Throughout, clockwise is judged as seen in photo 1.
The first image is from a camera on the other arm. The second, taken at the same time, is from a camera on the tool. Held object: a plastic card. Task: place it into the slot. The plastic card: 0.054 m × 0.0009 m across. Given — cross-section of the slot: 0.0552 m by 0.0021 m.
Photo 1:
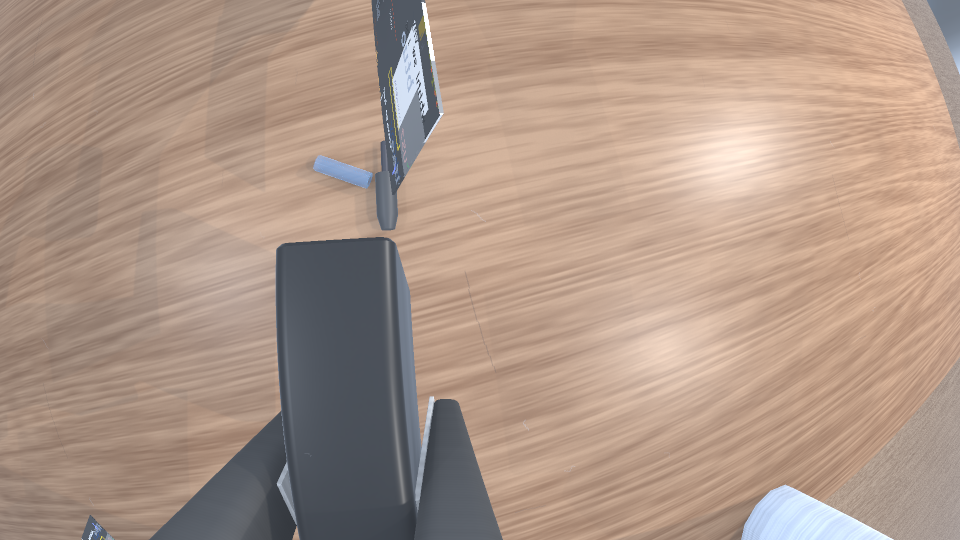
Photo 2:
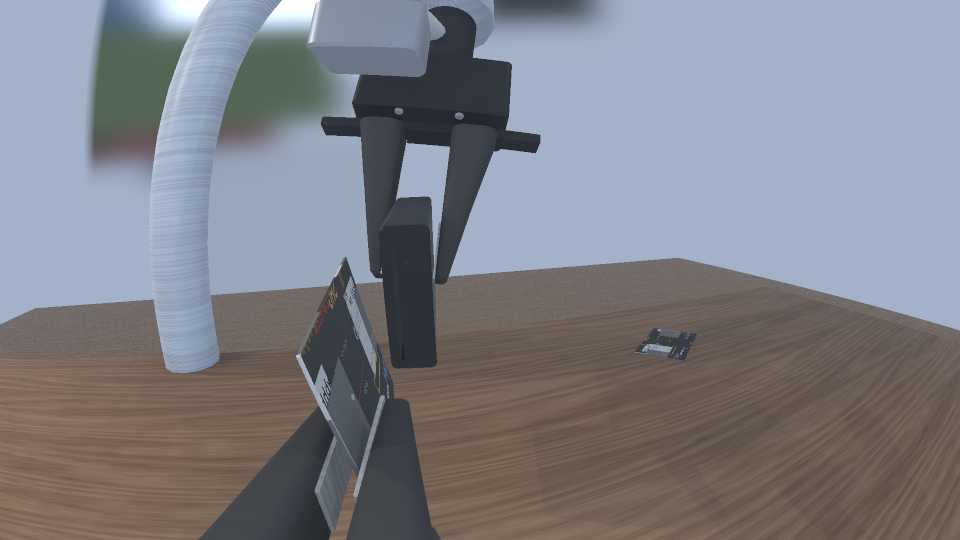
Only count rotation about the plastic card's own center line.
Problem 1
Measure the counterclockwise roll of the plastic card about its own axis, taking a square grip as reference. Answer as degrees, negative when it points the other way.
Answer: -16

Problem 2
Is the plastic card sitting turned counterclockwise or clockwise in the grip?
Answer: Clockwise

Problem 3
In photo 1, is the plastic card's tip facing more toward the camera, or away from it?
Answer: Toward
